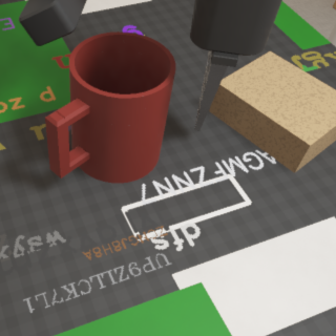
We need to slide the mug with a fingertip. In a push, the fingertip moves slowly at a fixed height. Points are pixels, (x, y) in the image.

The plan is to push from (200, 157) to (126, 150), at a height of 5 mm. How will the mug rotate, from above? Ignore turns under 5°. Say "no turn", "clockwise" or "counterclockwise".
no turn
